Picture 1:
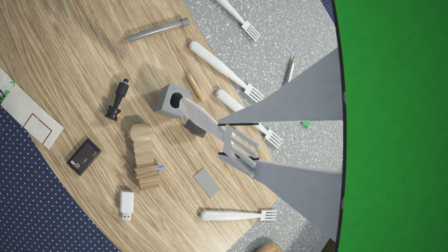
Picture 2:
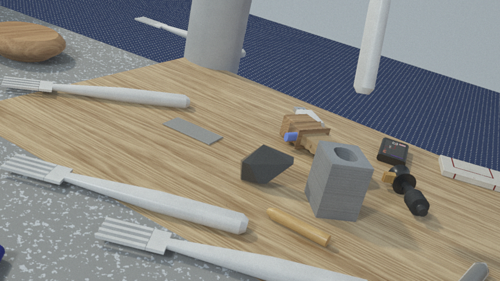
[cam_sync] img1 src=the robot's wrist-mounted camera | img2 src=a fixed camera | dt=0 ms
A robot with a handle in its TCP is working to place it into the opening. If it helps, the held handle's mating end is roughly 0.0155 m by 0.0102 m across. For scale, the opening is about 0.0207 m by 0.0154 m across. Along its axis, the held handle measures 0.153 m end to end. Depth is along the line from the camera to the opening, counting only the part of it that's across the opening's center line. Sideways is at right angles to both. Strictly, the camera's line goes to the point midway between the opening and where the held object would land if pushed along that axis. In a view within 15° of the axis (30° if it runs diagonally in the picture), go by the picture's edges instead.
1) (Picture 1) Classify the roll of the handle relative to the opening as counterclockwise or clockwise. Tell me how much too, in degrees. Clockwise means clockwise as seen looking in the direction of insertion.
Counterclockwise, 18°
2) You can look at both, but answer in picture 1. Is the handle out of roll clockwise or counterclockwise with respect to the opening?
Counterclockwise
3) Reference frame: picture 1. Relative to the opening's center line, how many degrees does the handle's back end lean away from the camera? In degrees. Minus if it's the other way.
-11
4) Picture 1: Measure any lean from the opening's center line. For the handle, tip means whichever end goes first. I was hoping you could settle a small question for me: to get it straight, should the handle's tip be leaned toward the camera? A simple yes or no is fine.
Yes
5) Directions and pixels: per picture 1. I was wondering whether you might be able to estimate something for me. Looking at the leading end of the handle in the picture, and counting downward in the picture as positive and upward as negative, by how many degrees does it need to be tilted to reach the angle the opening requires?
+14°
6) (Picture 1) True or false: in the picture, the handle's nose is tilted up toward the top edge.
True
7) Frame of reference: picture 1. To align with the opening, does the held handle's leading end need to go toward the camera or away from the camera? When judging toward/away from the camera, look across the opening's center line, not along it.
Away
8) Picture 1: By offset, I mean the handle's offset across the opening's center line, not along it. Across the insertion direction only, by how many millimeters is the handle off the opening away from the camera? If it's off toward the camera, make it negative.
-9 mm
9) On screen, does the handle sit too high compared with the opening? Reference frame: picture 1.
No
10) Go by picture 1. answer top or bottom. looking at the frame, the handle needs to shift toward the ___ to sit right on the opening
top
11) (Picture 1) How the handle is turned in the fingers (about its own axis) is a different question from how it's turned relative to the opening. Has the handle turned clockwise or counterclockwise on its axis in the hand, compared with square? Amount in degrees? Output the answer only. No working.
Clockwise, 1°
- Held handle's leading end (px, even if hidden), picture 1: [183, 103]
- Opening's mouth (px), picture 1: [176, 100]
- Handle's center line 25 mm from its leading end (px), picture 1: [189, 108]
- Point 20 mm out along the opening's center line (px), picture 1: [181, 98]
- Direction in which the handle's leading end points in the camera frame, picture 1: [-0.39, -0.27, 0.88]
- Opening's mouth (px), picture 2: [345, 154]
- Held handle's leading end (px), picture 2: [362, 93]
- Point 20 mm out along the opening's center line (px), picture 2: [354, 127]
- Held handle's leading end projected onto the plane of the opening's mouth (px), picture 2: [345, 147]
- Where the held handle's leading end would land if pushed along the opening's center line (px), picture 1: [172, 107]
